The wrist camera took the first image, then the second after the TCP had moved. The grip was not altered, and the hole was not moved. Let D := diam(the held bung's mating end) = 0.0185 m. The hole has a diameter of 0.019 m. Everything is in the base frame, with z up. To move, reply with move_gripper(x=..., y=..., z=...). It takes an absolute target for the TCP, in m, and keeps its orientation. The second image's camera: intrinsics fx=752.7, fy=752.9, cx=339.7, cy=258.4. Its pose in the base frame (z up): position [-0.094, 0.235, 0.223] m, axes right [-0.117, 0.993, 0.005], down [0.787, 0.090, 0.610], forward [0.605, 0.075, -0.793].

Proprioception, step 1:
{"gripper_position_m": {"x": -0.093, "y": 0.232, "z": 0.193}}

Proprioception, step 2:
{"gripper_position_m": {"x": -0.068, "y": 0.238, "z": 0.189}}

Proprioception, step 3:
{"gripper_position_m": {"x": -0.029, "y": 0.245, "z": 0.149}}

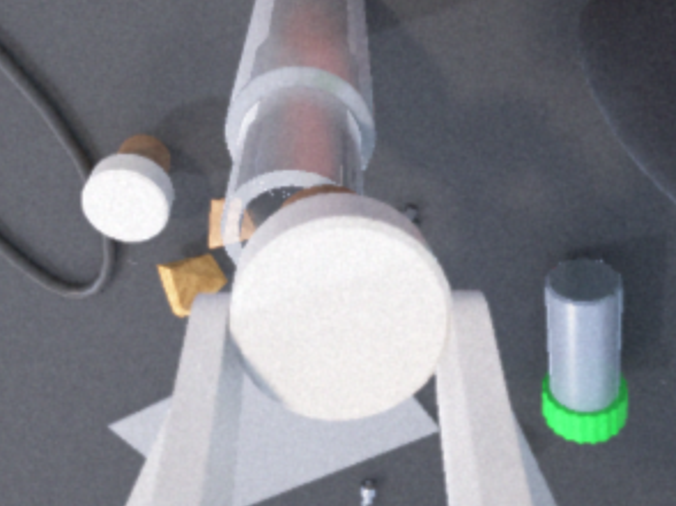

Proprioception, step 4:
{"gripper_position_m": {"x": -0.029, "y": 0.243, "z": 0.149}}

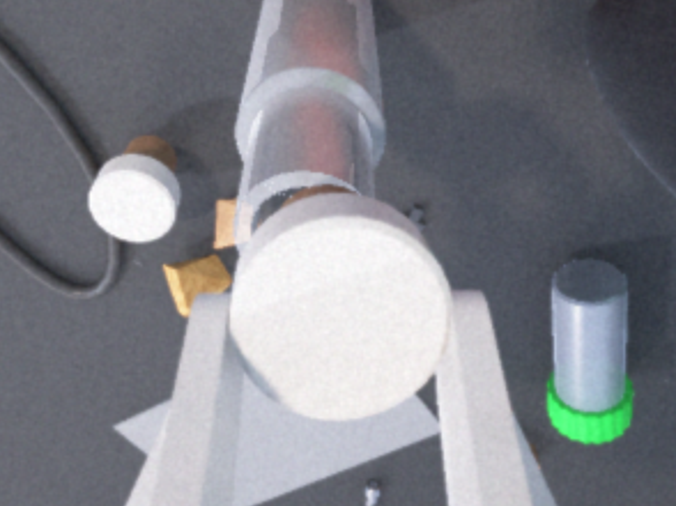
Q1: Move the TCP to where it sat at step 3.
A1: move_gripper(x=-0.029, y=0.245, z=0.149)
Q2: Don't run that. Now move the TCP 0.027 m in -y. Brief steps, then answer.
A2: Now at {"x": -0.029, "y": 0.243, "z": 0.149}
Move by {"x": 0.000, "y": -0.027, "z": 0.000}
x: -0.029 + 0.000 = -0.029
y: 0.243 - 0.027 = 0.216
z: 0.149 + 0.000 = 0.149
Final answer: move_gripper(x=-0.029, y=0.216, z=0.149)
